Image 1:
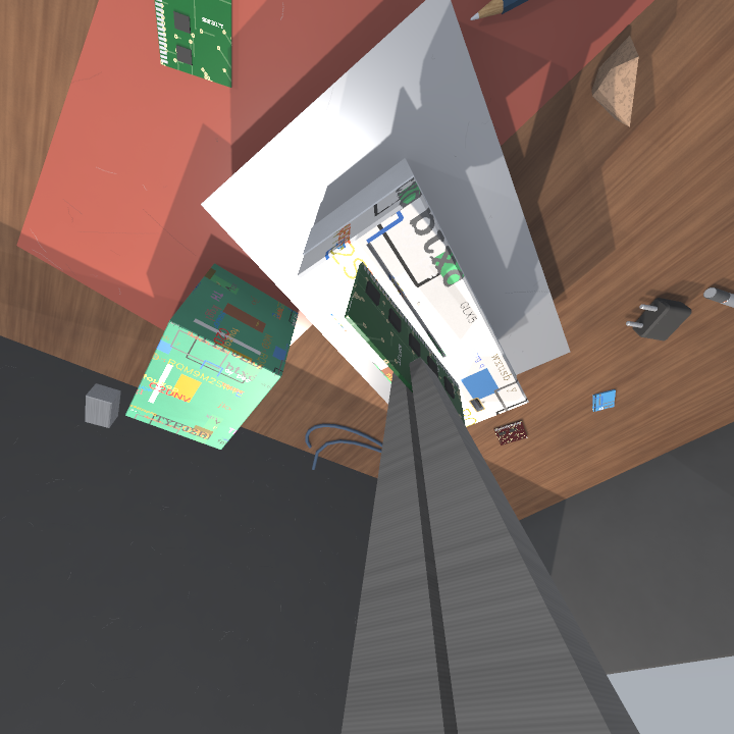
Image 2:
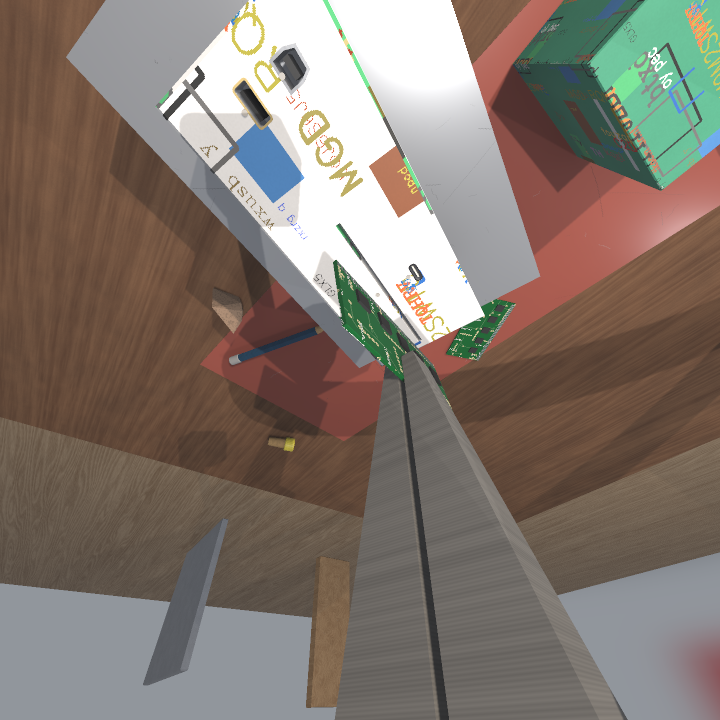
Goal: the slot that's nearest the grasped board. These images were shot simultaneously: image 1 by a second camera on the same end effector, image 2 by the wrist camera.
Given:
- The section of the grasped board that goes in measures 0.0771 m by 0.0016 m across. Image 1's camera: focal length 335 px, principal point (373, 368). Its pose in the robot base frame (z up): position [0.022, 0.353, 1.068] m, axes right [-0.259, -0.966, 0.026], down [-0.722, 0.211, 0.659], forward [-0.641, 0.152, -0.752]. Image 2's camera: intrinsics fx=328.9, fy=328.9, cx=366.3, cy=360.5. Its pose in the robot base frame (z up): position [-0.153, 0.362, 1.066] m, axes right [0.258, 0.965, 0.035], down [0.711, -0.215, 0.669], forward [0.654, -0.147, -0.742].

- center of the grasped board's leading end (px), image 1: (415, 331)
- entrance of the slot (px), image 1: (411, 307)
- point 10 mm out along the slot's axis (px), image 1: (413, 318)
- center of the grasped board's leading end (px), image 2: (391, 321)
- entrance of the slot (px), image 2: (384, 290)
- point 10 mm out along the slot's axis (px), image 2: (386, 301)
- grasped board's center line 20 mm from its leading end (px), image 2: (400, 351)
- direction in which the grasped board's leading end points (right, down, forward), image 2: [-0.14, -0.68, 0.72]
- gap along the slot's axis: 23.5 mm
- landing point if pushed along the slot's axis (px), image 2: (386, 294)
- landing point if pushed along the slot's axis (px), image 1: (409, 304)
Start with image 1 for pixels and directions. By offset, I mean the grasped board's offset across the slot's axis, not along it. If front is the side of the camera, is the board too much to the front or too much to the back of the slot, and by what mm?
Too much to the front, 2.2 mm.
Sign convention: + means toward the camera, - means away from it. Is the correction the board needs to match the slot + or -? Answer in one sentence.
The correction is -.
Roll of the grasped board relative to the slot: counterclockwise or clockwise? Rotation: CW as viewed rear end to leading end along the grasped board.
counterclockwise
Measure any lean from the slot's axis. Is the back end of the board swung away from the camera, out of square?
No
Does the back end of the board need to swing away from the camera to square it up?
Yes
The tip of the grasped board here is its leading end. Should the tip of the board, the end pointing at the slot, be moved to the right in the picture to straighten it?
No
